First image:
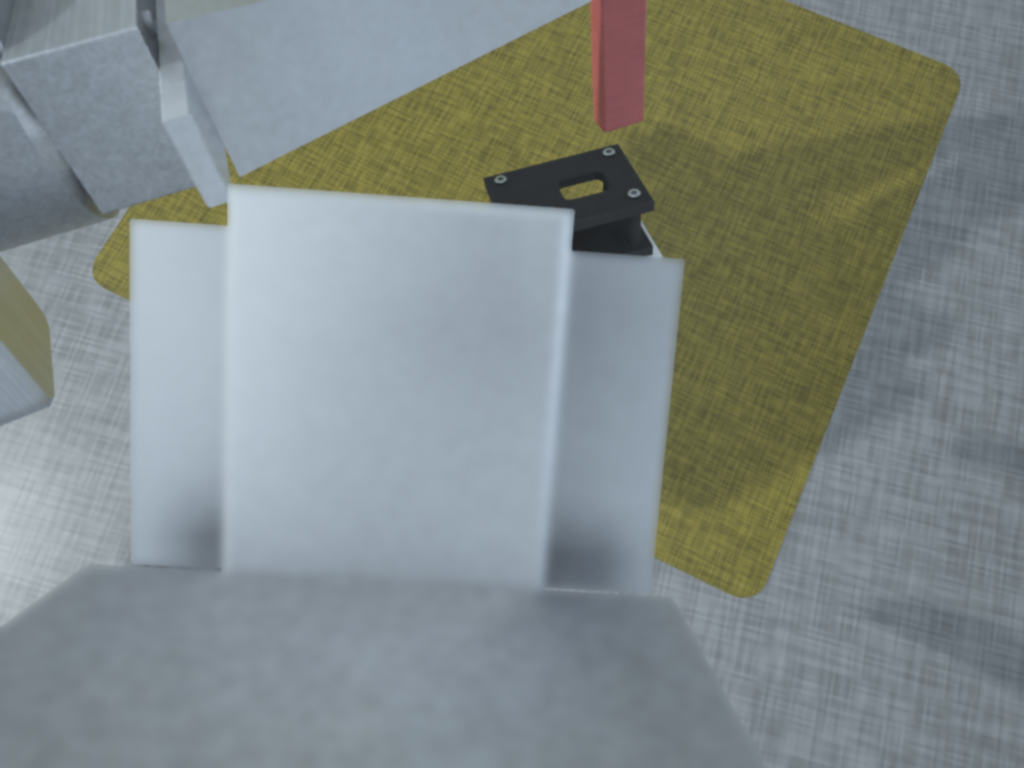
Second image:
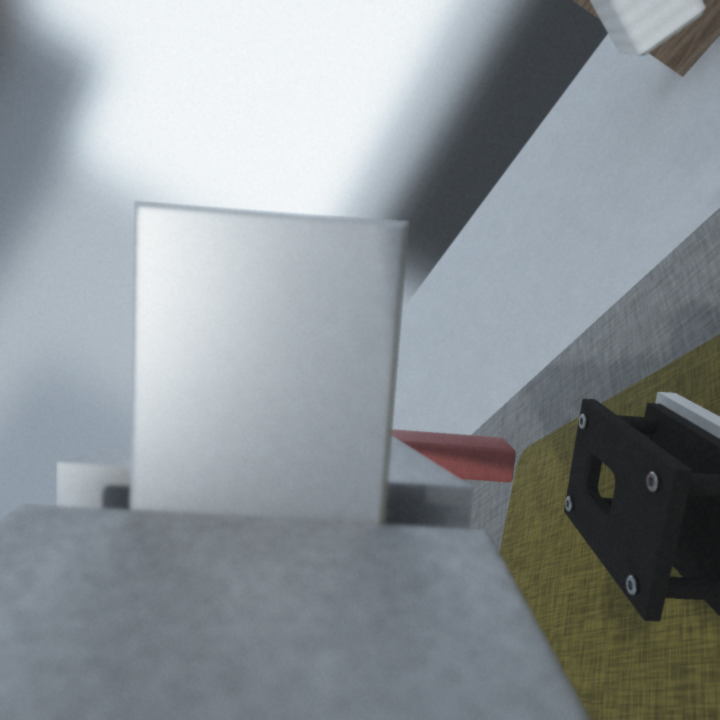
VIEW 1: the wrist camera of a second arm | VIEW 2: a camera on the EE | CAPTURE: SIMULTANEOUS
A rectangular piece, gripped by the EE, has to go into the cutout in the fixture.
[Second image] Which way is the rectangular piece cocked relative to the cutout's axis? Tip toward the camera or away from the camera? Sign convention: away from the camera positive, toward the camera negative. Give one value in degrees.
0
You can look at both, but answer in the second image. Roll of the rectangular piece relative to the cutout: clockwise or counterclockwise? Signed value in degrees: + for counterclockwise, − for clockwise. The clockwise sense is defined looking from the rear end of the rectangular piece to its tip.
5
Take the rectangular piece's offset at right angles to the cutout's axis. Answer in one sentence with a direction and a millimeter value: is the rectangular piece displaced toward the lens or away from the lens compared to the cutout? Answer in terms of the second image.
It is displaced 12 mm away from the lens.
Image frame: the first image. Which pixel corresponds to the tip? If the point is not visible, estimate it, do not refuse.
(618, 120)
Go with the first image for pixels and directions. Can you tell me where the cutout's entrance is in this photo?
(583, 184)
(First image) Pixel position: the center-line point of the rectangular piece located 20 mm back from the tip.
(618, 63)
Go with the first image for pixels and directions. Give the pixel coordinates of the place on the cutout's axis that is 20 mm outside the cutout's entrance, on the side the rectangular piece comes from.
(580, 134)
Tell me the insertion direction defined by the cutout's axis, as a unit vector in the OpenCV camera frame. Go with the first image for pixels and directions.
[0.12, 0.63, 0.77]
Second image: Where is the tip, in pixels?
(507, 459)
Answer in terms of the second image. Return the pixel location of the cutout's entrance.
(598, 484)
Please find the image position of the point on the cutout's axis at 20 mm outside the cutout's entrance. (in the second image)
(527, 480)
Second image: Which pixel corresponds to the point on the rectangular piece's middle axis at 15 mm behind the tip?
(457, 455)
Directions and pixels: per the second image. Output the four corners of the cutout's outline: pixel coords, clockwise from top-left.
(589, 452), (615, 476), (607, 519), (583, 490)
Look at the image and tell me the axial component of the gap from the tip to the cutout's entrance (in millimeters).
22
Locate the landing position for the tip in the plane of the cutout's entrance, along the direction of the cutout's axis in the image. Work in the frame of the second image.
(580, 463)
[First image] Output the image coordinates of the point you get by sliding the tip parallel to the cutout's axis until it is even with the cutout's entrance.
(619, 175)
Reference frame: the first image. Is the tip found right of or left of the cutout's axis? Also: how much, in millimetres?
13 mm right
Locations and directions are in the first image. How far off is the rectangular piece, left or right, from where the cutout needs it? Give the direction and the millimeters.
13 mm right
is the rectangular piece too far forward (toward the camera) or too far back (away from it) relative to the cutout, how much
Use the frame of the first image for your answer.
too far back, 4 mm
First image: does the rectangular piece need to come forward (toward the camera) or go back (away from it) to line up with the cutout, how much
forward, 4 mm
